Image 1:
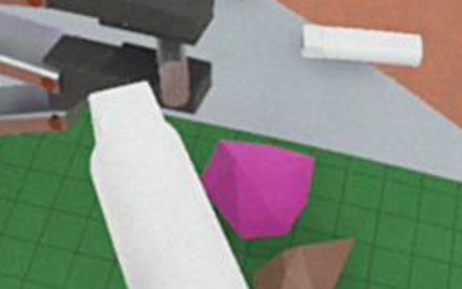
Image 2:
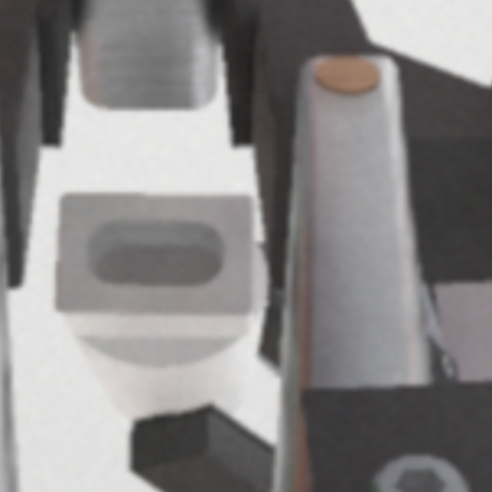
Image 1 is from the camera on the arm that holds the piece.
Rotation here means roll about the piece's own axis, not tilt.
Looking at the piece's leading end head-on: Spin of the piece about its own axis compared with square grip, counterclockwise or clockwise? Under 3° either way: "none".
none
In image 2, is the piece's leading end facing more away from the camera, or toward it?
toward
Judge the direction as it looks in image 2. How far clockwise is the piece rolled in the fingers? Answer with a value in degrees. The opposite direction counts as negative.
0
